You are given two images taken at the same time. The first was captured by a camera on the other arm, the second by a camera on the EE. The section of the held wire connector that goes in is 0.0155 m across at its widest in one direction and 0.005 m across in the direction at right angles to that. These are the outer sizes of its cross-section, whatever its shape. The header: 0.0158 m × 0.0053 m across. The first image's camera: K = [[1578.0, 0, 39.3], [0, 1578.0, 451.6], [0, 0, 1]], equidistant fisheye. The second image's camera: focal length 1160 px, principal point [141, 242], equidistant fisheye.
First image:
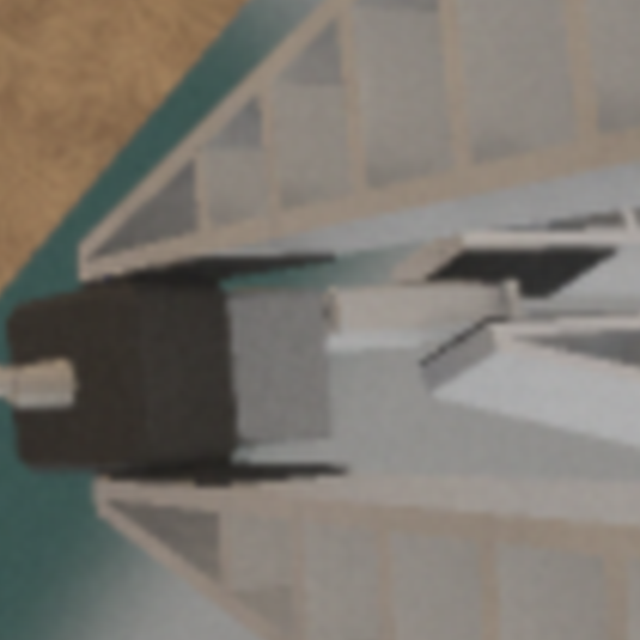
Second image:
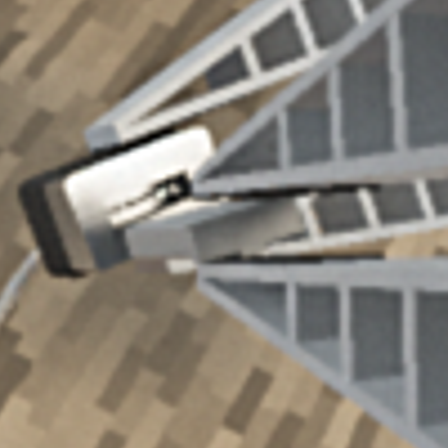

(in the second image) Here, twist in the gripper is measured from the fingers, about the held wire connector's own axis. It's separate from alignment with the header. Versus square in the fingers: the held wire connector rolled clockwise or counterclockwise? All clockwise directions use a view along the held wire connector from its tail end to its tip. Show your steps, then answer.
Across its tip, its midline runs from [167, 215] to [175, 246]
Square in the fingers, that would run from [170, 215] to [172, 246]
So it's rolled about 13° counterclockwise
So: counterclockwise

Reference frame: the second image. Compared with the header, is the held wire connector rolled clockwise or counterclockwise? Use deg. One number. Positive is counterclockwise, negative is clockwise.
-6
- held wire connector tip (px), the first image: [299, 322]
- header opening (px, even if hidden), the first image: [258, 370]
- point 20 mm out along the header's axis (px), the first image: [400, 361]
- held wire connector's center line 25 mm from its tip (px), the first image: [464, 315]
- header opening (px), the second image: [151, 198]
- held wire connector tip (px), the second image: [171, 230]
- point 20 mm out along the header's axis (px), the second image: [203, 192]
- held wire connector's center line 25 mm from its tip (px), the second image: [243, 227]
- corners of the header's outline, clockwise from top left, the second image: [103, 200], [187, 167], [198, 197], [115, 231]
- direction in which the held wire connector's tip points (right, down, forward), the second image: [-0.37, 0.01, 0.93]
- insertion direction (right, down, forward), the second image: [-0.38, 0.01, 0.93]
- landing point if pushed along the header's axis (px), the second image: [153, 231]
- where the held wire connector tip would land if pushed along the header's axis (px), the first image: [246, 325]
